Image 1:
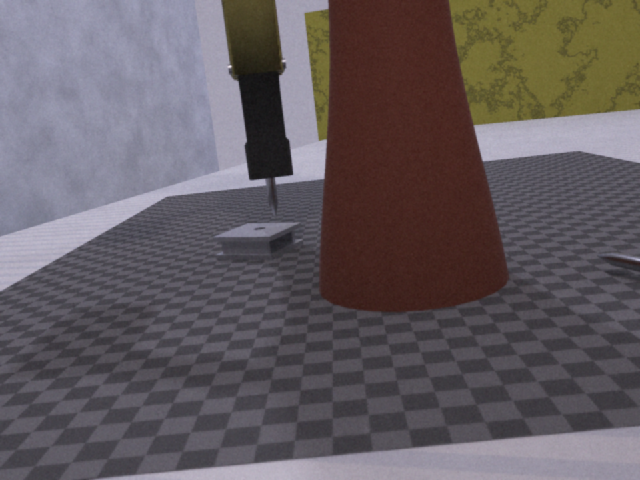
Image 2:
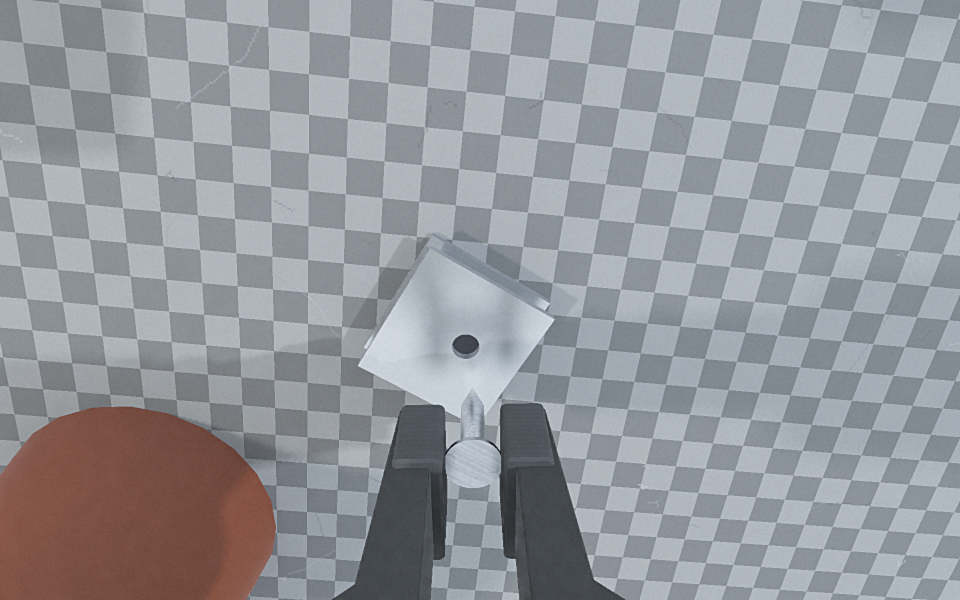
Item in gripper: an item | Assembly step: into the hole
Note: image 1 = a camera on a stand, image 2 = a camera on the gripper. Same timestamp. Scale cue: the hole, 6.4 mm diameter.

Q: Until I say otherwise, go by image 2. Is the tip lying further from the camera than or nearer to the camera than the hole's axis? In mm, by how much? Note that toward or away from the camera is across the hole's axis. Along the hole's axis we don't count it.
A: further, 9 mm
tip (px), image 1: (275, 217)
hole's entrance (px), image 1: (259, 228)
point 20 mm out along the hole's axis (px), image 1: (254, 190)
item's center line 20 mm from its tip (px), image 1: (270, 180)
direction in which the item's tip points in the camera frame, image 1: [0.11, 0.97, 0.20]
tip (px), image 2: (472, 389)
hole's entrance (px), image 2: (465, 346)
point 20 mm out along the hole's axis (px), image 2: (465, 391)
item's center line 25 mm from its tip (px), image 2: (473, 455)
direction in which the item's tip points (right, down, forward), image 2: [-0.02, -0.39, 0.92]
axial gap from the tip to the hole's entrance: 4 mm
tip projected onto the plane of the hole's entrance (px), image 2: (472, 380)
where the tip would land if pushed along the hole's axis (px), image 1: (276, 225)
